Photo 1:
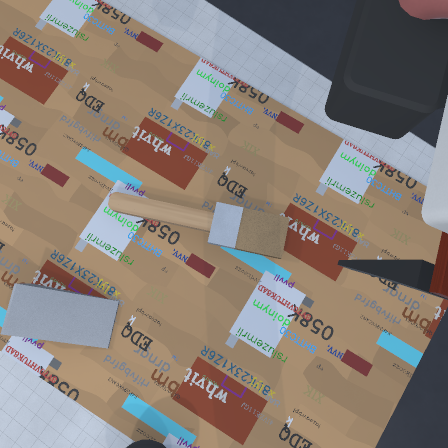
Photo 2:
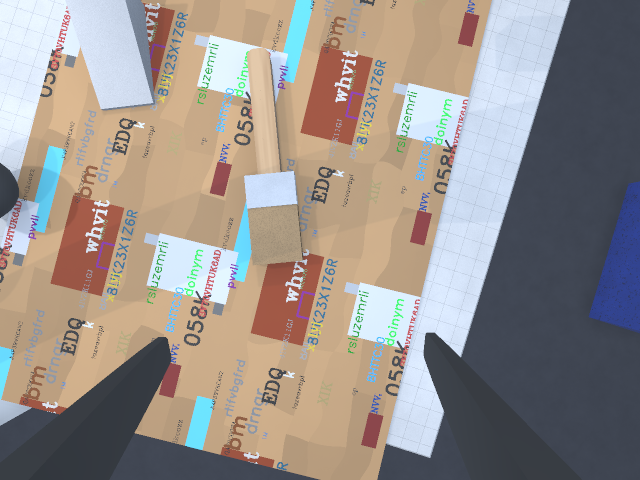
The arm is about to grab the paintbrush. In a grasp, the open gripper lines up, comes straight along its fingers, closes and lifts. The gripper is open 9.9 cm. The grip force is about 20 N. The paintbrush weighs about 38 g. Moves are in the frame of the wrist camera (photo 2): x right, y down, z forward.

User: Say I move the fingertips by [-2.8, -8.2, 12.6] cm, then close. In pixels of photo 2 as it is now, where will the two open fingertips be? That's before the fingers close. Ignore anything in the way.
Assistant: [211, 189] and [335, 187]

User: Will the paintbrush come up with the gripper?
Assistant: Yes
